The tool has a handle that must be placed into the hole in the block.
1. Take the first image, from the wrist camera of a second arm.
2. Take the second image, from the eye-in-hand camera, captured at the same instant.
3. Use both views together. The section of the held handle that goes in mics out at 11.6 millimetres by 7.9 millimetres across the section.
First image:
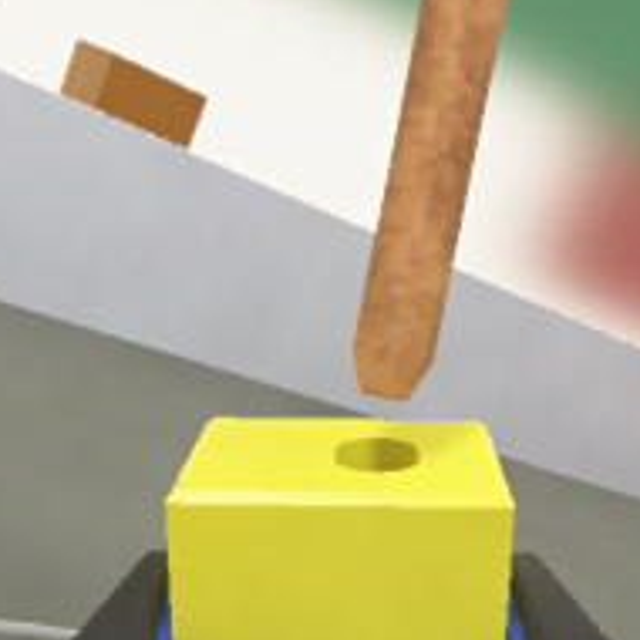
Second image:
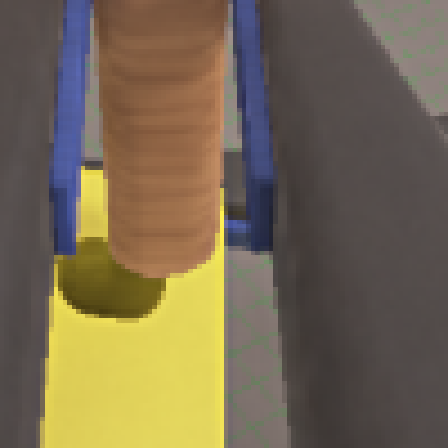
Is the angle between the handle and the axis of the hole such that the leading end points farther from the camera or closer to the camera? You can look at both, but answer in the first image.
closer
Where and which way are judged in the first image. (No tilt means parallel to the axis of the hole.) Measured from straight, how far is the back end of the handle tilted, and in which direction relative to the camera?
17.7°, away from the camera
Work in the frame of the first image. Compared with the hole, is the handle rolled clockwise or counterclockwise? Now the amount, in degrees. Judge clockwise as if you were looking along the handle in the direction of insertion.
2.7° counterclockwise
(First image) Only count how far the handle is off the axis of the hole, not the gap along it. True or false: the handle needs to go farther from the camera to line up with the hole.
True
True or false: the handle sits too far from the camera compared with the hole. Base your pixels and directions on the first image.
False
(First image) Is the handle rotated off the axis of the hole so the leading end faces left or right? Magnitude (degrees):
10.2° left
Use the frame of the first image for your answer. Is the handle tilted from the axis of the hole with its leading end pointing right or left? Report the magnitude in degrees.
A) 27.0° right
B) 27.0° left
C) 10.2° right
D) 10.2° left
D
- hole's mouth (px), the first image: (376, 454)
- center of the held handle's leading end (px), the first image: (384, 395)
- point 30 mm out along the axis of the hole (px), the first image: (382, 150)
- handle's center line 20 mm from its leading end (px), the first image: (424, 193)
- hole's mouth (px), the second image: (110, 278)
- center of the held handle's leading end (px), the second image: (163, 256)
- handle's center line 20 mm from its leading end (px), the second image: (162, 153)
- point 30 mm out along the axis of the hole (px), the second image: (195, 182)
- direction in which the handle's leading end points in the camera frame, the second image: [0.02, 0.68, 0.73]
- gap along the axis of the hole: 7.2 mm
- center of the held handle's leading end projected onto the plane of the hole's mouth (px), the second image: (144, 277)
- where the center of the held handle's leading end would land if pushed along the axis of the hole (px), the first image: (382, 465)
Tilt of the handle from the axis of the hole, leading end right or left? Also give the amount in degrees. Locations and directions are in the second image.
17.0° right
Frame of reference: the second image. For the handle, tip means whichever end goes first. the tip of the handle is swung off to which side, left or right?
right
